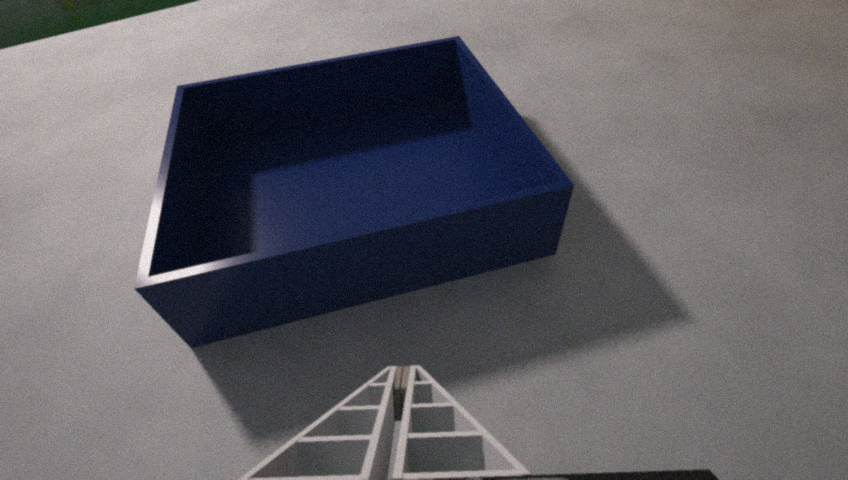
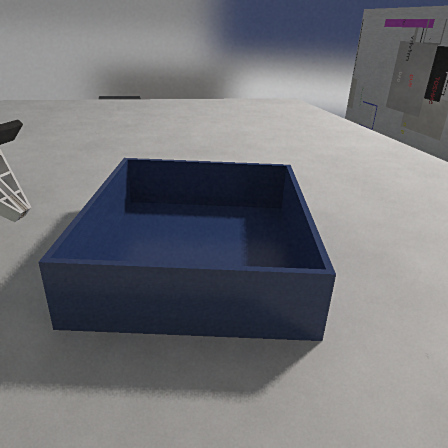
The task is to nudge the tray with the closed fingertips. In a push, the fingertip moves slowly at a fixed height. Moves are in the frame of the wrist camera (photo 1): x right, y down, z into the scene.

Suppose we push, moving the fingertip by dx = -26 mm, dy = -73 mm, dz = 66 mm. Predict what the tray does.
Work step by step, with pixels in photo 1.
The push goes from (404, 381) to (356, 183).
In photo 1, it goes mostly up.
The center of mass is at (352, 174). Projected to the push's height, it's at (348, 156).
The push's line passes through the center of mass.
Pushing up, through the center of mass, slides it with almost no turn.
Answer: It slides along with almost no turn.
